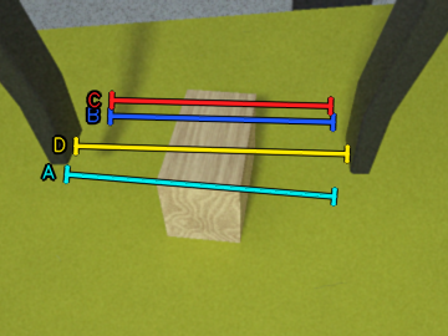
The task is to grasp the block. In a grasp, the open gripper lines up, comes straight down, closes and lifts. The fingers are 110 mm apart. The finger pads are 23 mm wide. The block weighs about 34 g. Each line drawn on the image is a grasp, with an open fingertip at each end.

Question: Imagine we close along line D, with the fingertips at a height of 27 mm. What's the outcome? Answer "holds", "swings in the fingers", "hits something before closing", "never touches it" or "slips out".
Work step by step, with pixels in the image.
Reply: Open fingertips: [76, 145] and [347, 154]
Way in: clear.
The fingers overlap it by 5 mm from their tips.
Width at the pads: 31 mm
Once gripped, the pads press on it head-on.
Weight: about 34 g
Center of mass: [212, 163], 4 mm horizontally from the middle of where it's gripped
The pads can hold that.
Answer: holds
